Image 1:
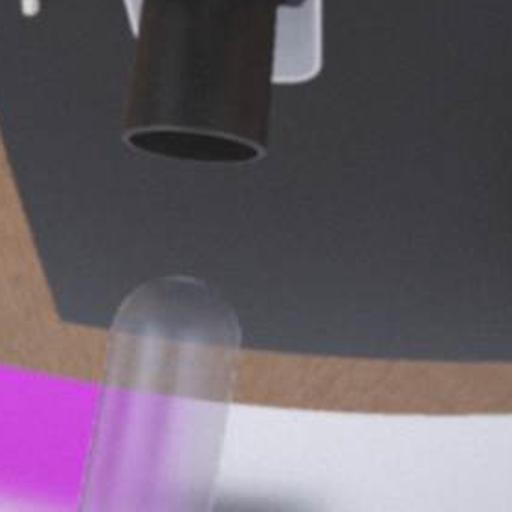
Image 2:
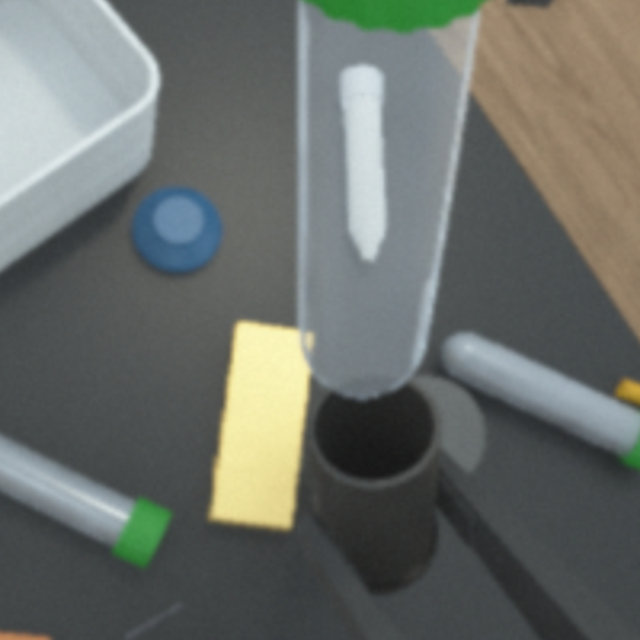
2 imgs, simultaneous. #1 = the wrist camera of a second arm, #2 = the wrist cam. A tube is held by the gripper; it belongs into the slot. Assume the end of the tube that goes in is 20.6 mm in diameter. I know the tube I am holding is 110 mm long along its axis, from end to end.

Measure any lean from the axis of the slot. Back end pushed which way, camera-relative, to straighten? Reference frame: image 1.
Away from the camera.
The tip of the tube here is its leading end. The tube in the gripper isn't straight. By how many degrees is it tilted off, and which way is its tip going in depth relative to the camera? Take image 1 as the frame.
4.0°, tip away from the camera
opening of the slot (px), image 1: (193, 147)
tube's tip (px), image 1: (185, 278)
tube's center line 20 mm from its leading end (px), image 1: (165, 396)
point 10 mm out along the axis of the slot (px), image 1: (185, 206)
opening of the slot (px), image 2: (374, 426)
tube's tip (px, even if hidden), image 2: (359, 363)
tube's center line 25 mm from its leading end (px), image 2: (366, 287)
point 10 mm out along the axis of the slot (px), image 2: (373, 401)
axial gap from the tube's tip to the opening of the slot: 21.9 mm
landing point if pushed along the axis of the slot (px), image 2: (361, 423)
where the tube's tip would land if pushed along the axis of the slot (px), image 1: (201, 151)
